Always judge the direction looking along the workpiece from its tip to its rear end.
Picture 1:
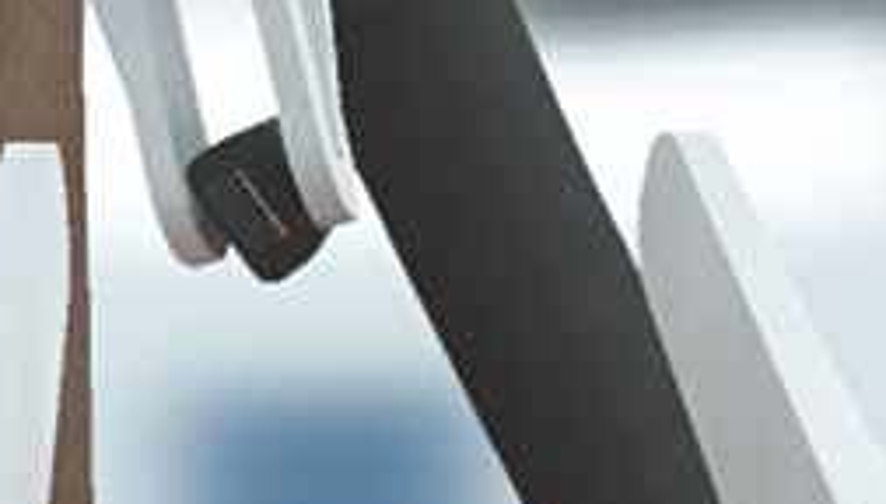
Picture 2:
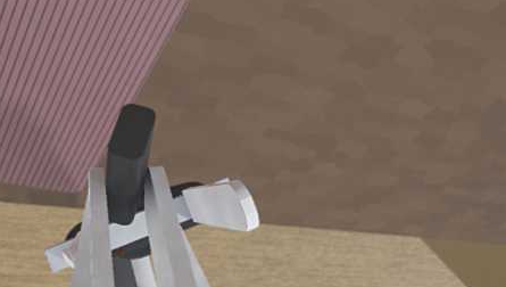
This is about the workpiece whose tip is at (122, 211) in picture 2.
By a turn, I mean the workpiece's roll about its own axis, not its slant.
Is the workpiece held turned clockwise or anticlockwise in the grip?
Anticlockwise

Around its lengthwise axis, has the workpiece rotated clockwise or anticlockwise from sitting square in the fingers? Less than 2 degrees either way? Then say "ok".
Anticlockwise
